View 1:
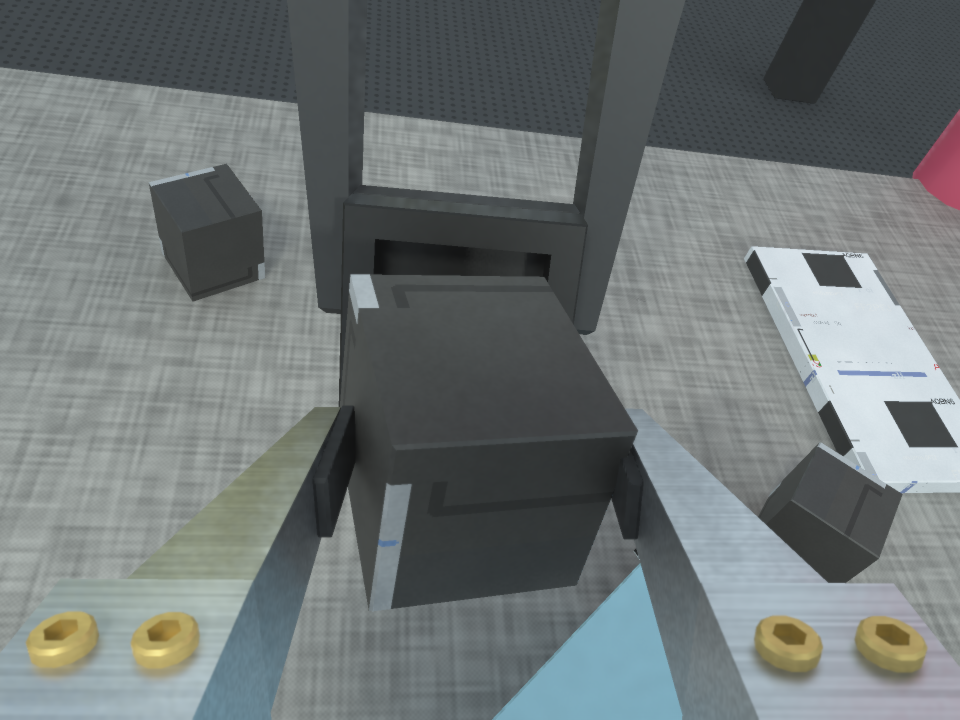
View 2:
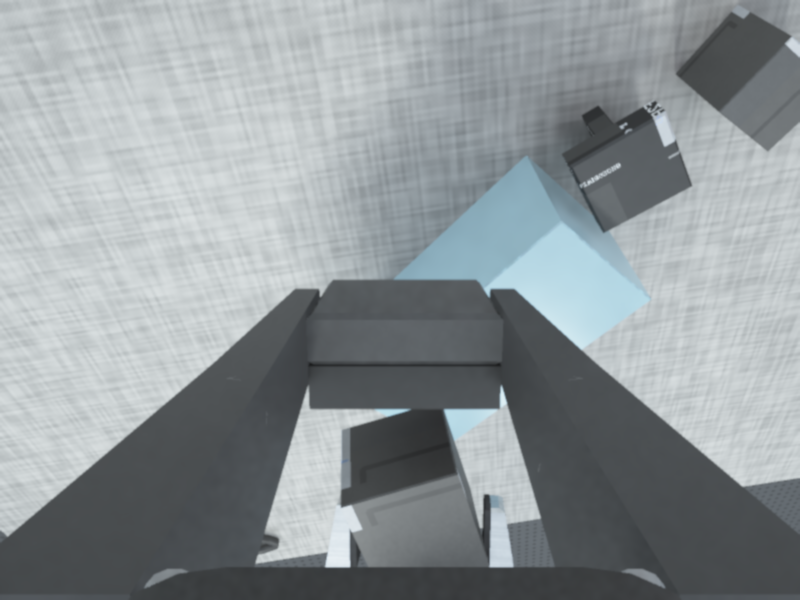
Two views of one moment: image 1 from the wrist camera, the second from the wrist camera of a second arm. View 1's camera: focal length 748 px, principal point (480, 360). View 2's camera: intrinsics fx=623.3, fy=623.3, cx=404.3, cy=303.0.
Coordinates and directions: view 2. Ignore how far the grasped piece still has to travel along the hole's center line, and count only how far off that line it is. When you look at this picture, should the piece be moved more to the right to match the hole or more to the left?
right
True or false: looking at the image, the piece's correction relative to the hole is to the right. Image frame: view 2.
True
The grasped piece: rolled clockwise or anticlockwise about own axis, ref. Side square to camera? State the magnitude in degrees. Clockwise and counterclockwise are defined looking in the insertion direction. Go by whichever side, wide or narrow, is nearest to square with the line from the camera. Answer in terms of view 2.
anticlockwise, 10.3°
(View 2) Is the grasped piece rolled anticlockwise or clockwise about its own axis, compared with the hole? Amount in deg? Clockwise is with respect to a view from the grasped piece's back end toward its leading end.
clockwise, 2.8°
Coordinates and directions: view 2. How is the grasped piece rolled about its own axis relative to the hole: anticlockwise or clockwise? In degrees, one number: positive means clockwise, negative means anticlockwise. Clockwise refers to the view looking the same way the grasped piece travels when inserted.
2.8
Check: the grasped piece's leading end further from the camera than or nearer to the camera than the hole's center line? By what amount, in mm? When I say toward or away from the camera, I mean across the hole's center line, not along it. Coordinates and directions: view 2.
nearer, 2 mm
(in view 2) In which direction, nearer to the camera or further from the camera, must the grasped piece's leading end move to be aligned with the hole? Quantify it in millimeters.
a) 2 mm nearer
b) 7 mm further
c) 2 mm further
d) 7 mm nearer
c
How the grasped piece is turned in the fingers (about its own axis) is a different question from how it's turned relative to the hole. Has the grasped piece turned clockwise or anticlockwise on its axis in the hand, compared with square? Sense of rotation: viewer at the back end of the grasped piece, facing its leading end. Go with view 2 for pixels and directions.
clockwise
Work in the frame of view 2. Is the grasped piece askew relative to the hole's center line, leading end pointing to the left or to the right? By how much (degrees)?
left, 16.6°
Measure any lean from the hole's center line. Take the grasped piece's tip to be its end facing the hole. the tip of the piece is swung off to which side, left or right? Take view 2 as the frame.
left
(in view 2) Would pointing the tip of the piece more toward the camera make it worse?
Yes
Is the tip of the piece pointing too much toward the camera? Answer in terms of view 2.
Yes
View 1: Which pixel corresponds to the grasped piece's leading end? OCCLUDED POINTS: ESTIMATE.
(436, 354)
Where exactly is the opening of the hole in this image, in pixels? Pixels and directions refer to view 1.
(456, 330)
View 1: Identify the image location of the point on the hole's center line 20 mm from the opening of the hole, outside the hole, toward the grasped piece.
(453, 368)
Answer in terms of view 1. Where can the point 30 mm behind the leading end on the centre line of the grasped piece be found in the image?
(481, 480)
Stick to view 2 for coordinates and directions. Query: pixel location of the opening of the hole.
(404, 378)
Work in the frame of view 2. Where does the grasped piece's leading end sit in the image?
(394, 449)
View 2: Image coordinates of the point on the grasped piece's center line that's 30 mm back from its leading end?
(422, 521)
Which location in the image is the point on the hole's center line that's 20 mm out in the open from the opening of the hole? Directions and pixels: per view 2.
(404, 444)
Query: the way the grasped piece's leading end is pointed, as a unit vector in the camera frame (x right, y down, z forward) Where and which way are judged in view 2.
[-0.28, -0.84, -0.46]
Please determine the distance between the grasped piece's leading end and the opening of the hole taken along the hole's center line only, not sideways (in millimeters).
20 mm
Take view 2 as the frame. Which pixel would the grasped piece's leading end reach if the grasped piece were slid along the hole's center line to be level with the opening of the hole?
(393, 381)
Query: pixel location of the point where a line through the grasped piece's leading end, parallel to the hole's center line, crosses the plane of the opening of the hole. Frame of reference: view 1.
(442, 316)
